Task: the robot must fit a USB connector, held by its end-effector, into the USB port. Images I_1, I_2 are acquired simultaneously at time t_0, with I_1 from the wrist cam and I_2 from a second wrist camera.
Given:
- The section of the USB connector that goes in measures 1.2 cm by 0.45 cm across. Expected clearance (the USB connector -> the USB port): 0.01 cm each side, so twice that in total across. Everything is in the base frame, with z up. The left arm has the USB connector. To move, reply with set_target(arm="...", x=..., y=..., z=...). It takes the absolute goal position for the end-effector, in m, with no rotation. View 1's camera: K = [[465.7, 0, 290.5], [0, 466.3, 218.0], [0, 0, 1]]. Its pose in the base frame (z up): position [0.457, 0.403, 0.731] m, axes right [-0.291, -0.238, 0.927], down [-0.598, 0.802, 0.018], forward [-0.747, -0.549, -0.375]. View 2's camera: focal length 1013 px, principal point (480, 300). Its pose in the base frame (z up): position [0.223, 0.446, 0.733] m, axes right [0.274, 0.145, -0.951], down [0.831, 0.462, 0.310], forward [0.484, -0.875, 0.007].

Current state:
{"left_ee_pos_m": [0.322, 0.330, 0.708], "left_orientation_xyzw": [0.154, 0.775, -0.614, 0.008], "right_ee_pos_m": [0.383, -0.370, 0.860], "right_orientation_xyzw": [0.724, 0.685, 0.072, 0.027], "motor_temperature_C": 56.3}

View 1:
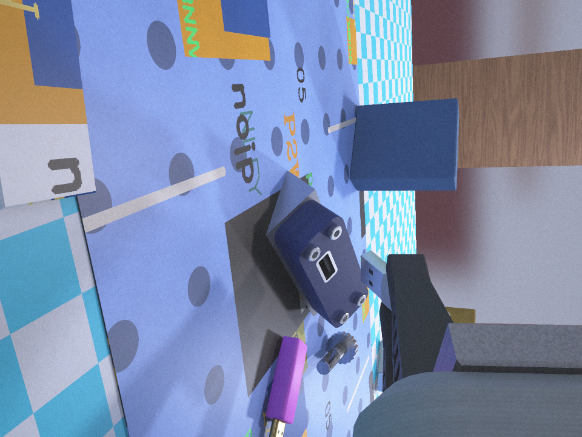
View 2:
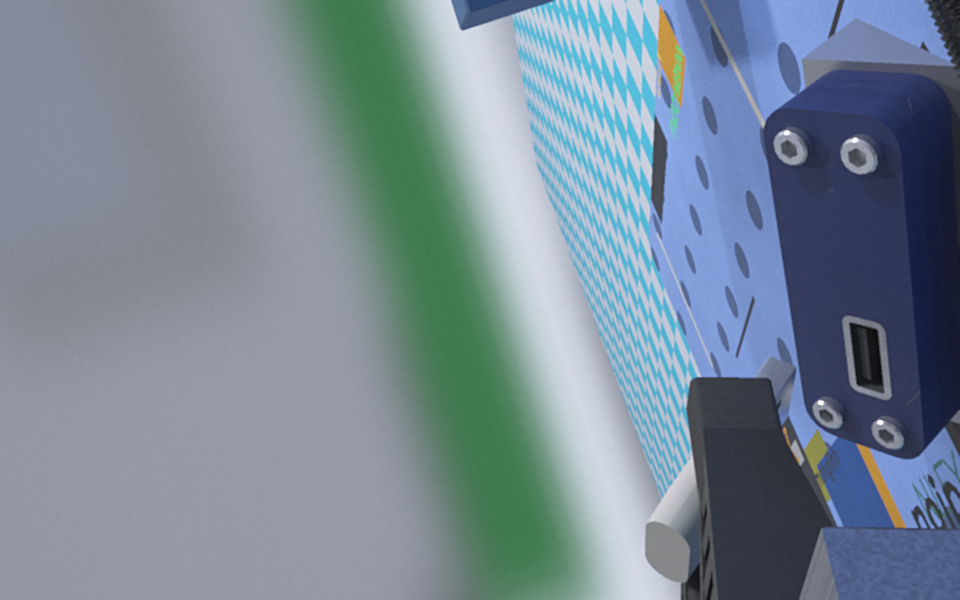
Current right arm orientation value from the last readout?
[0.724, 0.685, 0.072, 0.027]

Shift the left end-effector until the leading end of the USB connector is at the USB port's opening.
set_target(arm="left", x=0.321, y=0.331, z=0.694)

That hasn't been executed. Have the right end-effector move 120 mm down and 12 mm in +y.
set_target(arm="right", x=0.383, y=-0.358, z=0.740)
